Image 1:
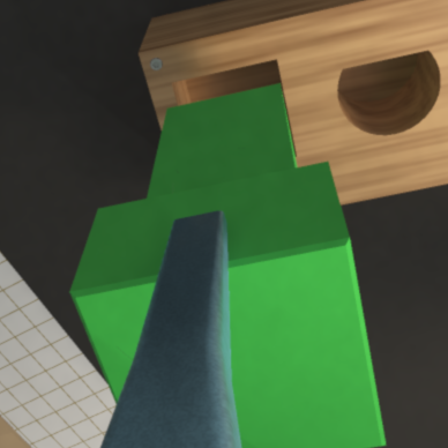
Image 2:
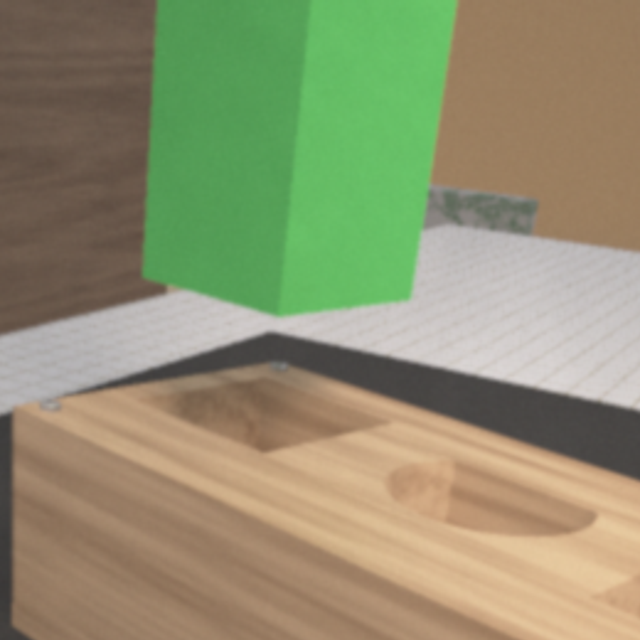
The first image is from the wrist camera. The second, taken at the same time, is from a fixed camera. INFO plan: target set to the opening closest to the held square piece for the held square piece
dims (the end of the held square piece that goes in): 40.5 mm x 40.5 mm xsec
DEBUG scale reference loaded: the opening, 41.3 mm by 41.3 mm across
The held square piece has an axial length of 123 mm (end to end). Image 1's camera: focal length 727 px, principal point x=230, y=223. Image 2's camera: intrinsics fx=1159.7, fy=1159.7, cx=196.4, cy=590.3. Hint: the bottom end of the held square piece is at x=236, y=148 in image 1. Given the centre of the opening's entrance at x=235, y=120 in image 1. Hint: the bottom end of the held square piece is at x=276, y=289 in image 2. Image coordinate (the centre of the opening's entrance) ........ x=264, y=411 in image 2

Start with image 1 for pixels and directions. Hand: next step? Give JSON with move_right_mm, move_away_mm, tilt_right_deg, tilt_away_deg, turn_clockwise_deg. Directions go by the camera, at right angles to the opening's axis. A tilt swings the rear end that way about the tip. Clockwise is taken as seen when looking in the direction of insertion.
{"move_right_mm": 0.1, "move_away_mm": 0.1, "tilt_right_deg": 0, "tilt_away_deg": 0, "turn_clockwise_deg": 0}
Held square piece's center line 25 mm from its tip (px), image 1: x=236, y=178
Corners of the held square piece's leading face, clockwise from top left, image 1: x=166, y=108, x=280, y=83, x=301, y=185, x=195, y=207
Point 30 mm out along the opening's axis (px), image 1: x=236, y=151
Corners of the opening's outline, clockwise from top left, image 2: x=133, y=400, x=264, y=377, x=395, y=422, x=264, y=453
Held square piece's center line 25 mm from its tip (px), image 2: x=289, y=164
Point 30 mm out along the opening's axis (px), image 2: x=278, y=274
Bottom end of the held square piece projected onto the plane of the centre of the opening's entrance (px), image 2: x=264, y=411
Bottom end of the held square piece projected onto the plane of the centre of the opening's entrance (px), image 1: x=235, y=120
